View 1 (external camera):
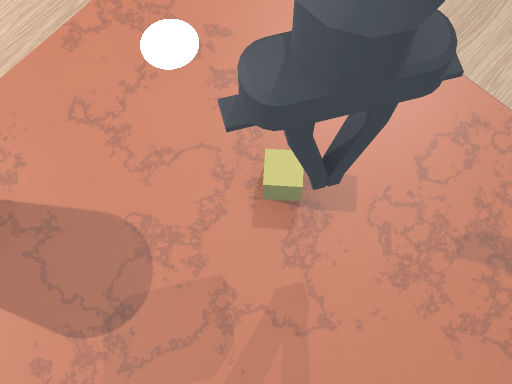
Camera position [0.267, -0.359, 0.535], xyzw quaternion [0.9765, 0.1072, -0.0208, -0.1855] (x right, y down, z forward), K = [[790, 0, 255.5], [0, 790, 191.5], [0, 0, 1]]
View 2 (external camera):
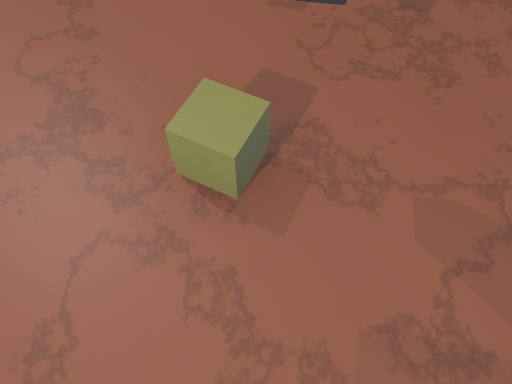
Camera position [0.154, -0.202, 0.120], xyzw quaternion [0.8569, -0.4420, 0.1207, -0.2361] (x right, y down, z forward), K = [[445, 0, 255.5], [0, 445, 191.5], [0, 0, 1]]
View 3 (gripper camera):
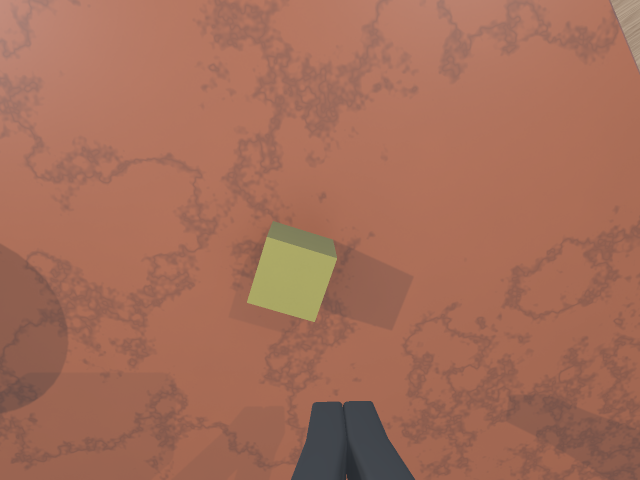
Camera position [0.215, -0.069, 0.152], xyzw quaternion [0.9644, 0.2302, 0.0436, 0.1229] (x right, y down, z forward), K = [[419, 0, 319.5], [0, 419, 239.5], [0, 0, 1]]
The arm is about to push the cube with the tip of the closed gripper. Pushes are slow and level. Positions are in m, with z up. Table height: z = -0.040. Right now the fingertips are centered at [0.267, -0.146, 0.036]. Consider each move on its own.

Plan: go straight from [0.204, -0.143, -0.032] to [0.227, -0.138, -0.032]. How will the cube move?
It slides, and turns counterclockwise by about 30° (seen from above).

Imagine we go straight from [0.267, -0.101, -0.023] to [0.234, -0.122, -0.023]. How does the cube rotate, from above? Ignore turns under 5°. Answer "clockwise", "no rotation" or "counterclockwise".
counterclockwise

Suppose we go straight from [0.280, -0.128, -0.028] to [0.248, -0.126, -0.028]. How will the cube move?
It slides along with almost no turn.

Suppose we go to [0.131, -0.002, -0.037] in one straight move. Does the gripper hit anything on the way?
Yes

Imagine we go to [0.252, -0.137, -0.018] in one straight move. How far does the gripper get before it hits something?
About 0.049 m
